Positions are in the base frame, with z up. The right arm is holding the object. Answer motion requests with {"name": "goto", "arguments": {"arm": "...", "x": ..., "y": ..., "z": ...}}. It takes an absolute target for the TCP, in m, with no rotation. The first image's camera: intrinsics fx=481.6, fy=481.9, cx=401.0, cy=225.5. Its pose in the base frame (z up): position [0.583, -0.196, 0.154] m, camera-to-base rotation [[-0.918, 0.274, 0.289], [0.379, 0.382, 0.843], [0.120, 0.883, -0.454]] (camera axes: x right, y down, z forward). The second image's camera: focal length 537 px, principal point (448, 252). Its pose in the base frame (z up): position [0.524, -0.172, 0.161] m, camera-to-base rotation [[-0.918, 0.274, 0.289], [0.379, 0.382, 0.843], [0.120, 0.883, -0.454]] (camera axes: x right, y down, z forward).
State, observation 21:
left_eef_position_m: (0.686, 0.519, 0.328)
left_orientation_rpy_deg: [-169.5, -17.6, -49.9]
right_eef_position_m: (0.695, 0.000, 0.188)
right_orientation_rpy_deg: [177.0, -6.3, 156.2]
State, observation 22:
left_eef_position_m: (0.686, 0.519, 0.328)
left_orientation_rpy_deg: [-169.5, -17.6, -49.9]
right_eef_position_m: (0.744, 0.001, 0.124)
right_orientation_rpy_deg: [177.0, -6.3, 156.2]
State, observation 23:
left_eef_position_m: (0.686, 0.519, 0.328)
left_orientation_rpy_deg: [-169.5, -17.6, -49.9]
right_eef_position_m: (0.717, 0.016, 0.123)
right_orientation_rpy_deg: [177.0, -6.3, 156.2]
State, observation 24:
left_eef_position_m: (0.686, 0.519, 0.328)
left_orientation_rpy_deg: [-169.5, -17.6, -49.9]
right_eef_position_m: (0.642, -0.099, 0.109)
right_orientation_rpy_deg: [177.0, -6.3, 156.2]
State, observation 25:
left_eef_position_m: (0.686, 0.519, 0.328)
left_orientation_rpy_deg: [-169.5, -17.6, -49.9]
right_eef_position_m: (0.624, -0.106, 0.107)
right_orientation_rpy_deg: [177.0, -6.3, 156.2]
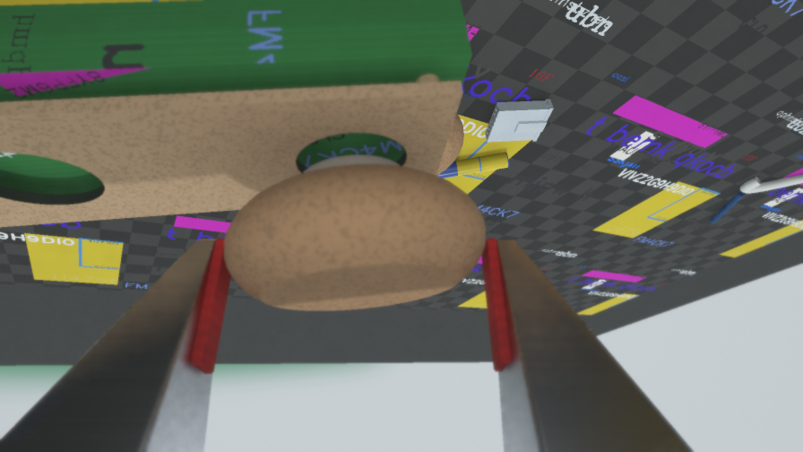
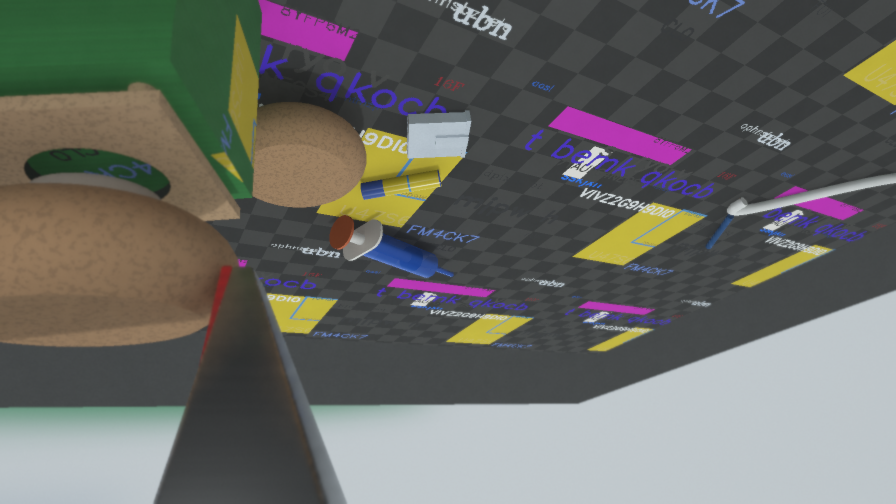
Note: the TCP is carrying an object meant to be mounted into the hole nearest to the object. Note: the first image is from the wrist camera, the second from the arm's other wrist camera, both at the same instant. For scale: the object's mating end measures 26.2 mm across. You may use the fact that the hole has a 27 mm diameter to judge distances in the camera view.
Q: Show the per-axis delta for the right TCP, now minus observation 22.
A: (-0.120, -0.107, -0.017)

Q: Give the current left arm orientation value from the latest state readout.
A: [-169.5, -17.6, -49.9]

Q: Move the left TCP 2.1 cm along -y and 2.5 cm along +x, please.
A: {"name": "goto", "arguments": {"arm": "left", "x": 0.711, "y": 0.498, "z": 0.328}}

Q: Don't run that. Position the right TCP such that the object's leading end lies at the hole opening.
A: {"name": "goto", "arguments": {"arm": "right", "x": 0.624, "y": -0.106, "z": 0.102}}
